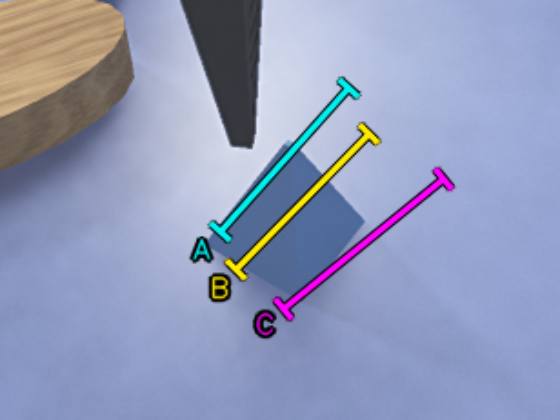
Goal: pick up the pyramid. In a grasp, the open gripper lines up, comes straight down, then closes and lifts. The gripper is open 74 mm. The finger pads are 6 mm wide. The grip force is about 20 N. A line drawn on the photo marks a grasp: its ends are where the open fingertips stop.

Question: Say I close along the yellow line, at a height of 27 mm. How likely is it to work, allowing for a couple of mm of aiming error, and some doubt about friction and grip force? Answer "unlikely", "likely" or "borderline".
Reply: likely
